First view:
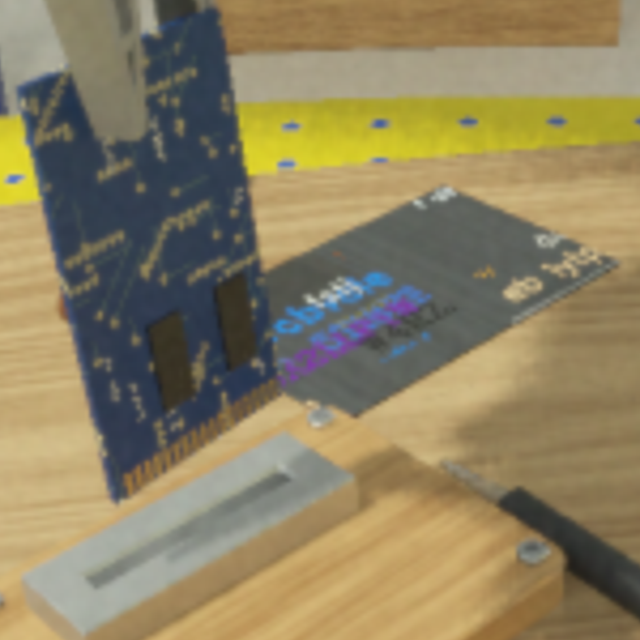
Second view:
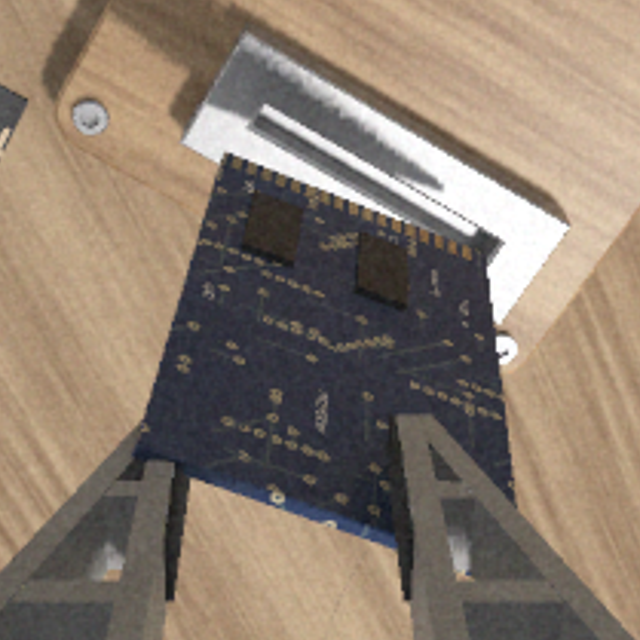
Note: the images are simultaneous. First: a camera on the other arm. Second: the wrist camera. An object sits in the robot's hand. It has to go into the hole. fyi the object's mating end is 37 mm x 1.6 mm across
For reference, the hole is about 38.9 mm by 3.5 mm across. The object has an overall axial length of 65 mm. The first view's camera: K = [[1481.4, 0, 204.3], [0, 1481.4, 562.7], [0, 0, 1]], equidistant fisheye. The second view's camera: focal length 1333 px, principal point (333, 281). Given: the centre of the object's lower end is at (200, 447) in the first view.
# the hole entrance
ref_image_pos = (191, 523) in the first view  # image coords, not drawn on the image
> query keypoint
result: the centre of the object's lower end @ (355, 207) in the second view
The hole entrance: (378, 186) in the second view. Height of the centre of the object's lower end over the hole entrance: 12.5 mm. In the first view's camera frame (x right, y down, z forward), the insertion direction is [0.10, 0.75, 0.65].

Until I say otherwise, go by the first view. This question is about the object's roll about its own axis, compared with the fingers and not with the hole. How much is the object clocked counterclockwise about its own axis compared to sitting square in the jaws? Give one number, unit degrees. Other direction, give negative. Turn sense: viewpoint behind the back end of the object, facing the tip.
-21
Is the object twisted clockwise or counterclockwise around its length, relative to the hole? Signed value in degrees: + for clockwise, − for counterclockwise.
-9
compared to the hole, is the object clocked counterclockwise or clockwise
counterclockwise
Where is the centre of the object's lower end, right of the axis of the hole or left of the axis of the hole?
Right
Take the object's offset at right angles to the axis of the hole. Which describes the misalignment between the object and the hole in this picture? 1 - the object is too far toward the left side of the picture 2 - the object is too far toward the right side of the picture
2
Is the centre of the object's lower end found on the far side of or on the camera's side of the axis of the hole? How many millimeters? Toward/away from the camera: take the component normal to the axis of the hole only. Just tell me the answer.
3 mm to the far side
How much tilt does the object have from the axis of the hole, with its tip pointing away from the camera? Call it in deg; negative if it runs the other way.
-6
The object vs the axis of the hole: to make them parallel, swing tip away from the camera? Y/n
Yes
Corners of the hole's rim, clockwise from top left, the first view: (84, 575), (279, 466), (293, 475), (97, 586)
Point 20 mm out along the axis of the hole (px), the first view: (178, 420)
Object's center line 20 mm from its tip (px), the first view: (178, 331)
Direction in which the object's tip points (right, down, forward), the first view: [0.16, 0.81, 0.56]
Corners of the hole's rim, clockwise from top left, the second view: (265, 105), (500, 243), (486, 262), (252, 126)
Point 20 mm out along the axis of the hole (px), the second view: (388, 237)
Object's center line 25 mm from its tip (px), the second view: (348, 301)
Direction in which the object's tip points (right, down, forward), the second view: [0.04, -0.48, 0.88]
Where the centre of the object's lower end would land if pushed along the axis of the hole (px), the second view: (351, 177)
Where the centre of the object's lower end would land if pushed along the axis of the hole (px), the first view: (208, 510)
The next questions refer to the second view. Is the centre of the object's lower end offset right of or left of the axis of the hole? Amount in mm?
4 mm left
